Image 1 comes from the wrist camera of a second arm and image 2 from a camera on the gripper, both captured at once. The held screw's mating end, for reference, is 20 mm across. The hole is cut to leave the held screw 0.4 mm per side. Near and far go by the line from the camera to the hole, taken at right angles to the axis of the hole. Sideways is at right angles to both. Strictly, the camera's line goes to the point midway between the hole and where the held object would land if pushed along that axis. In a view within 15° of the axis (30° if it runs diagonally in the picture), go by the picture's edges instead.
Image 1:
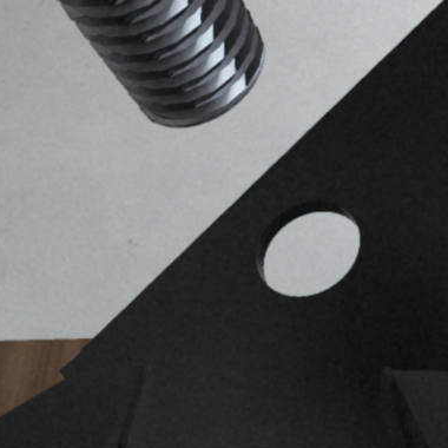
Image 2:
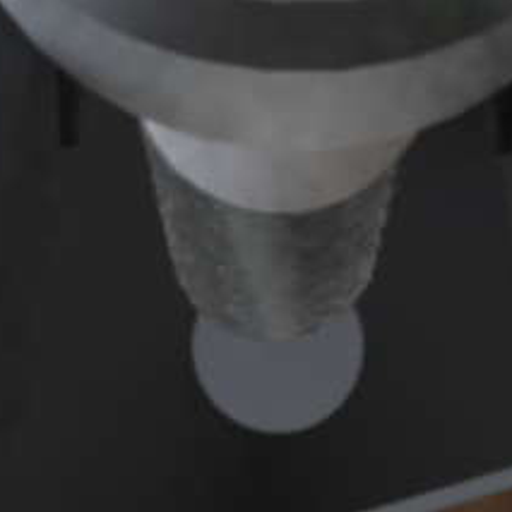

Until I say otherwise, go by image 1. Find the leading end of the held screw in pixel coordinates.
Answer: [201, 73]
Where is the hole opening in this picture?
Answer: [306, 247]
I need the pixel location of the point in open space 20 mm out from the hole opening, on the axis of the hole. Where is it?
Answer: [269, 190]
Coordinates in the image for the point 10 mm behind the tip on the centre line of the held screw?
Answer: [168, 22]
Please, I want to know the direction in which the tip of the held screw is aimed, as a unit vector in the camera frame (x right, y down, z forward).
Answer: [0.36, 0.45, 0.82]
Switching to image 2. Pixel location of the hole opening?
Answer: [277, 341]
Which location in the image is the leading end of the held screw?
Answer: [273, 239]
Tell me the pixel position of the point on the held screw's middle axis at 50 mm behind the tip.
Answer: [279, 116]
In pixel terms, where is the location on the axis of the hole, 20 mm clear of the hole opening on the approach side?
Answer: [279, 317]
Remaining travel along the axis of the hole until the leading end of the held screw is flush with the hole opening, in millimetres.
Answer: 52.3 mm
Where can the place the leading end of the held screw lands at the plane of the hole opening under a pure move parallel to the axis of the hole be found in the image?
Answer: [270, 317]
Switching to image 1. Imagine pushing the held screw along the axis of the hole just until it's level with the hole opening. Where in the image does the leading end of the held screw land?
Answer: [317, 255]
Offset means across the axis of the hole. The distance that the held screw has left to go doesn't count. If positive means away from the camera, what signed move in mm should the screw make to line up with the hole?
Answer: +2.8 mm
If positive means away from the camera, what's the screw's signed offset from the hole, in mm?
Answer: -2.8 mm
